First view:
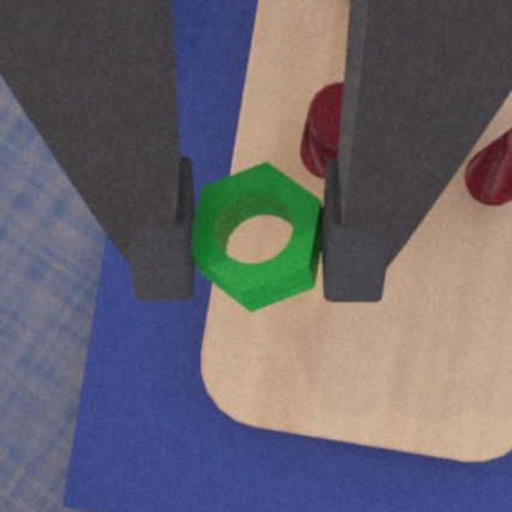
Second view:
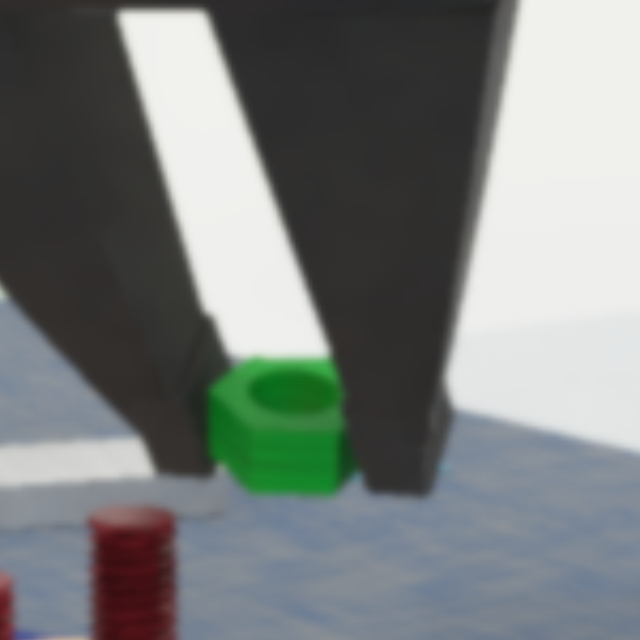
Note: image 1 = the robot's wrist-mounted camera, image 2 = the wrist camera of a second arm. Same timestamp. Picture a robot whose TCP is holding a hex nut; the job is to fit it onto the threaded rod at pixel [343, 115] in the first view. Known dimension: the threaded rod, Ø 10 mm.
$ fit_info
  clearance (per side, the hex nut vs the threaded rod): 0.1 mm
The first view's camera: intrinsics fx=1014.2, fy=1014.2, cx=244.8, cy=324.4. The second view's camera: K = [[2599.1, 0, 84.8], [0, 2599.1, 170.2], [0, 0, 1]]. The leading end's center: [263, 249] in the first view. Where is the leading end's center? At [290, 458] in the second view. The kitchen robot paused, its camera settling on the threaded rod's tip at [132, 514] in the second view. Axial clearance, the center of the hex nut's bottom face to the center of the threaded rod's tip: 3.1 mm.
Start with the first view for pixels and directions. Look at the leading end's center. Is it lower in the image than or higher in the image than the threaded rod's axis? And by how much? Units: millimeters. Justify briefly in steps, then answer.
Leading end at [263, 249], threaded rod at [343, 115]
Gap along the axis ≈ 3.1 mm
Pushed straight on, it lands at [263, 251]
Its miss has a component of 135.8 px down in the image
Scale that way ≈ 7.14 px/mm
Offset = 135.8 / 7.14 = 19.0 mm
So: lower, 19.0 mm
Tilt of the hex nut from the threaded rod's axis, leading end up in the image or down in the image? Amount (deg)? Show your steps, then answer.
Leading end at [263, 249]
10 mm back along its center line: [251, 221]
If it were straight, that would be at [263, 244]
The difference has a component of 23.6 px up in the image
At about 7.84 px/mm, that's 23.6 / 7.84 = 3.0 mm
Its back end leans asin(3.0 / 10) = 17° that way, so its leading end points down in the image
So: down, 17°
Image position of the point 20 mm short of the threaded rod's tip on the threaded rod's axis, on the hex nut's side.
[357, 82]
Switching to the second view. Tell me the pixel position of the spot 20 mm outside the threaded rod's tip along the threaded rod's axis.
[130, 329]
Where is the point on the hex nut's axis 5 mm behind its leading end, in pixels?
[292, 419]
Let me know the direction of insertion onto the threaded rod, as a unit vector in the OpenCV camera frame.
[0.01, 0.99, 0.10]
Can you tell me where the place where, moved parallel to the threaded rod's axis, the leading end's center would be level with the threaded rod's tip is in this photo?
[290, 485]
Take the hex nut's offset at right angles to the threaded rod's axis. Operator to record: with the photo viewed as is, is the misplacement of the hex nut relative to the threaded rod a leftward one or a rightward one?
Rightward
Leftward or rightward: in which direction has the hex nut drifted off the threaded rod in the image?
Rightward
